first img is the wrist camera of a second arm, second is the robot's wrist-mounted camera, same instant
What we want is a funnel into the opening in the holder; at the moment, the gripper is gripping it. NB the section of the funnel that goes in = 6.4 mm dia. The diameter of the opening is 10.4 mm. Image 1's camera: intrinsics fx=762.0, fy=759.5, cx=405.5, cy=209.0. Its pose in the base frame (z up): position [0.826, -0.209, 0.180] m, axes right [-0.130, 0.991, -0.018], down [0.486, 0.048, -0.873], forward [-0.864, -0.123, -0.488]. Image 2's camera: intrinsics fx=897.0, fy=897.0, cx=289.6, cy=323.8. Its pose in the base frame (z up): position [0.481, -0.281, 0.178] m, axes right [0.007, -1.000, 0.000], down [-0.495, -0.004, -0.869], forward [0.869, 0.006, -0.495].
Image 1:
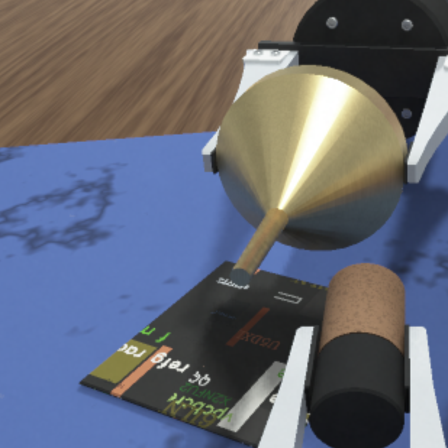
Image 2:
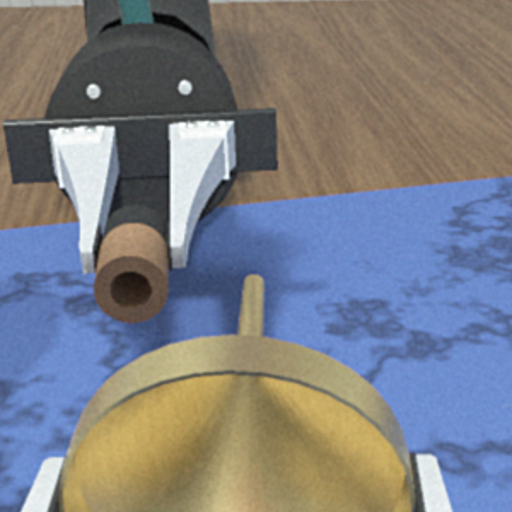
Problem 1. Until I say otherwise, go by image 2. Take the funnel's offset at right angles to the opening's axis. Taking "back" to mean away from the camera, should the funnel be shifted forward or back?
back
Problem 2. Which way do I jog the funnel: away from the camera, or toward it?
away
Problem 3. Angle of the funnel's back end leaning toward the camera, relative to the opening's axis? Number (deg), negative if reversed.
-7
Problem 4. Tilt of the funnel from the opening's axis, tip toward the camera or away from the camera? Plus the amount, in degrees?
Toward, 7°
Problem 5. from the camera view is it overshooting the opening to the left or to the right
to the right
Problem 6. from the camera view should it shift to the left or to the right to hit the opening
to the left
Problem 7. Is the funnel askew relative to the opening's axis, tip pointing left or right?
Right
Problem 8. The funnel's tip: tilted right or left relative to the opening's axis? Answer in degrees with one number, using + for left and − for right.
-7
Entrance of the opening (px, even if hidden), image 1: (366, 294)
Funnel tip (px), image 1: (240, 277)
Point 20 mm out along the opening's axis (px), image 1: (370, 245)
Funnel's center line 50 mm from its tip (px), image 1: (293, 192)
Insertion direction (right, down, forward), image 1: [0.00, 0.54, -0.84]
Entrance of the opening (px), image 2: (130, 290)
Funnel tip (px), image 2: (254, 283)
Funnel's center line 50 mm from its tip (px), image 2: (245, 408)
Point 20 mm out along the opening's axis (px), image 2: (127, 325)
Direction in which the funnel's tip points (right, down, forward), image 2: [0.00, -0.55, 0.84]
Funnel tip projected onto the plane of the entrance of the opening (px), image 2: (252, 276)
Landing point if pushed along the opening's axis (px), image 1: (236, 289)
